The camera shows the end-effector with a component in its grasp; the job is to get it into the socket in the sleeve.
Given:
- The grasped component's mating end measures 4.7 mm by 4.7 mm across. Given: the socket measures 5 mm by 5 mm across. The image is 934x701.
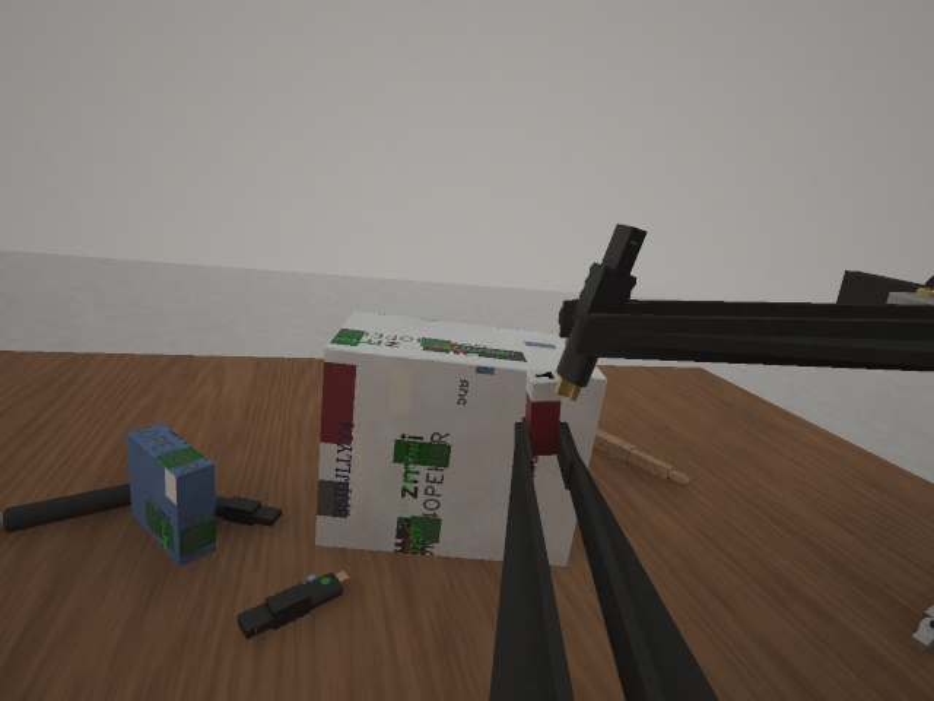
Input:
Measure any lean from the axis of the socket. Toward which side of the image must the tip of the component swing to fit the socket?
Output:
Right
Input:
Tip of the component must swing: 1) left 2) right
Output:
2
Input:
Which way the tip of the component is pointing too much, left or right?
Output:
It points too much to the left.
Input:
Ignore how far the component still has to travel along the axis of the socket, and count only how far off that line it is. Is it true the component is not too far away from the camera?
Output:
Yes
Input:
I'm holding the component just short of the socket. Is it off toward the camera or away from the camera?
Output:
It's off toward the camera.
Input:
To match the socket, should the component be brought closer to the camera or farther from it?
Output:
Farther
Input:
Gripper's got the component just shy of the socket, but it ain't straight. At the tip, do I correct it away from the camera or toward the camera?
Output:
Away
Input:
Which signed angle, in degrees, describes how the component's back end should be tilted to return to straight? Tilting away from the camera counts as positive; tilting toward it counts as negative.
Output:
-7°
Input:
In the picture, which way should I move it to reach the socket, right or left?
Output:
left
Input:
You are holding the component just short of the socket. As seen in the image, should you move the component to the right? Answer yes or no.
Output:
No
